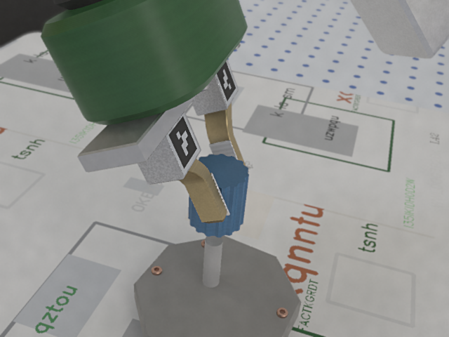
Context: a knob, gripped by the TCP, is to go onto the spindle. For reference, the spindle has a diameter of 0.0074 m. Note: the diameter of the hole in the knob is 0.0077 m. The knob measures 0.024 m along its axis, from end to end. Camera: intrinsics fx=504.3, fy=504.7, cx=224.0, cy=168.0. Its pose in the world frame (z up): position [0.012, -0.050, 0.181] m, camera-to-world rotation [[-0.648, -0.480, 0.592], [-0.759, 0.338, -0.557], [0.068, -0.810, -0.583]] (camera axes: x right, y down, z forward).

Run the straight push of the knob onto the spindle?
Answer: Yes. It's lined up and straight, so slide it straight on.
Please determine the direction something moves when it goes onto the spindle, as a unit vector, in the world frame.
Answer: [0.00, 0.00, -1.00]
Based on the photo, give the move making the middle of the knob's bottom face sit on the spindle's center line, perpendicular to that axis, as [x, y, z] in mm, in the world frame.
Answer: [0.1, 0.1, 0.0]
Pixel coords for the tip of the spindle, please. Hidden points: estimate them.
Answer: [213, 240]
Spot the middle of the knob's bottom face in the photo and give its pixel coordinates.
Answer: [215, 218]
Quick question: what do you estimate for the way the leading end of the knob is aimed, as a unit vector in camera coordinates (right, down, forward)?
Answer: [-0.07, 0.81, 0.58]
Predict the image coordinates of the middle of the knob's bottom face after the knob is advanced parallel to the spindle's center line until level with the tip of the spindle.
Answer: [214, 240]
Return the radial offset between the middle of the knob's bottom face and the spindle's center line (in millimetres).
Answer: 0 mm
